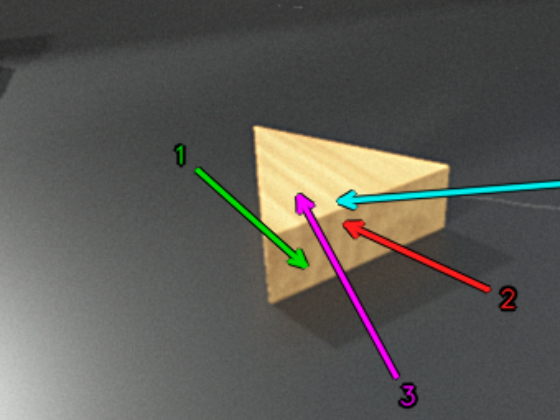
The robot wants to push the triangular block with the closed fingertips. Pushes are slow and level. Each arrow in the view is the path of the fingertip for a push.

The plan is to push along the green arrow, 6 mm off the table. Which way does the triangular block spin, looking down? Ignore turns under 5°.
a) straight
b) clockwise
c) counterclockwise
c
